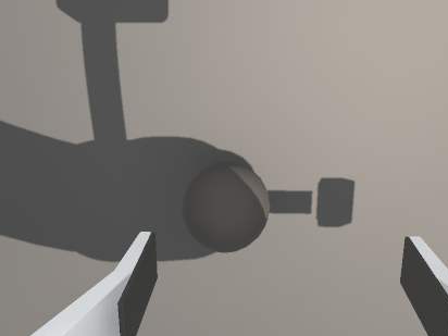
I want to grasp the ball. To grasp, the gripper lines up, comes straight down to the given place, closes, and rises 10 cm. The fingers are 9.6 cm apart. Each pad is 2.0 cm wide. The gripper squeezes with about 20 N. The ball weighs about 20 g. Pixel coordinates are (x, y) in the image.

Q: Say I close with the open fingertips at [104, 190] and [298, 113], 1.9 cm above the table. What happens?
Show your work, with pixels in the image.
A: Way in: clear.
The fingers overlap it by 0.9 cm from their tips.
They only catch its edge, so the first finger pushes it aside.
Answer: A finger catches its edge, and pushes it aside.
